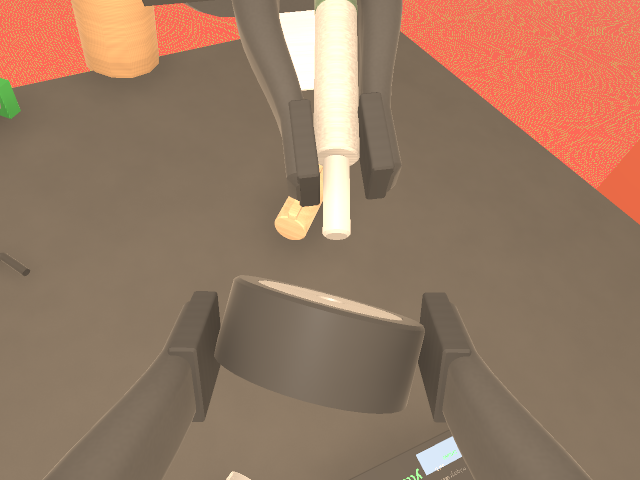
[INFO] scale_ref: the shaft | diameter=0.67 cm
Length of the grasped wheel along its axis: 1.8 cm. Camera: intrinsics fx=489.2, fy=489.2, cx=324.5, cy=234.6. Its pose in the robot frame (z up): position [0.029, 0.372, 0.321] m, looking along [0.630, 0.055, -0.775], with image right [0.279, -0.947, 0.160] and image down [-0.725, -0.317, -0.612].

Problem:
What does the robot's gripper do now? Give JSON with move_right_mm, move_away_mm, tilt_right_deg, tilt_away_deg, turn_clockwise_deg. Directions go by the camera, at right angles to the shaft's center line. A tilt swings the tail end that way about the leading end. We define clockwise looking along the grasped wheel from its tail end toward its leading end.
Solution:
{"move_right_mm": 1.5, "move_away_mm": 0.1, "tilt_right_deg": 15, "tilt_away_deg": -15, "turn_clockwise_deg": 0}

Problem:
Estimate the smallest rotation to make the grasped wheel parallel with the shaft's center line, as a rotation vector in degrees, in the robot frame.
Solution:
[-10, 15, 11]

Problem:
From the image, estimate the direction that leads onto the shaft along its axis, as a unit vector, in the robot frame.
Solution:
[0.89, 0.31, 0.33]

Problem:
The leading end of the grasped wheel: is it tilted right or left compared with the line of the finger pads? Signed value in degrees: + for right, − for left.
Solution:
14.5

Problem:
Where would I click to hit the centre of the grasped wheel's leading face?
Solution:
(330, 299)

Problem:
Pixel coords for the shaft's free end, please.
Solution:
(336, 236)

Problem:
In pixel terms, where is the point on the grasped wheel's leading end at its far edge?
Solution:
(336, 295)

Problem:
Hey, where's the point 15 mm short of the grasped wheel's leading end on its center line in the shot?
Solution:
(313, 363)

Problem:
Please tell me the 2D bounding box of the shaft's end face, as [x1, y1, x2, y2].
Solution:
[325, 232, 347, 239]

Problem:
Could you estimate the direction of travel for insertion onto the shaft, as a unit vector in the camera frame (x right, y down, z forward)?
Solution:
[0.01, -0.95, 0.33]

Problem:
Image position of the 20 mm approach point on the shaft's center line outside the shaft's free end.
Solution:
(336, 319)

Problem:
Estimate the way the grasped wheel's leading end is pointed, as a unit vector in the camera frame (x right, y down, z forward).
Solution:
[0.26, -0.97, 0.06]

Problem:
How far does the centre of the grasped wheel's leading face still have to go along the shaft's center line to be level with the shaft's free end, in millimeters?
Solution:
15.3 mm

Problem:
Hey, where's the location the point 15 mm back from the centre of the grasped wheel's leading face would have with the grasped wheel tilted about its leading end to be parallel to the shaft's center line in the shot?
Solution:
(330, 366)

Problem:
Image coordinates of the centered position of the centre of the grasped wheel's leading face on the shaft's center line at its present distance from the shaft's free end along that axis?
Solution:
(336, 299)

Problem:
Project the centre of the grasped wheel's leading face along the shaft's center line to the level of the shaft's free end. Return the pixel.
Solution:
(330, 236)
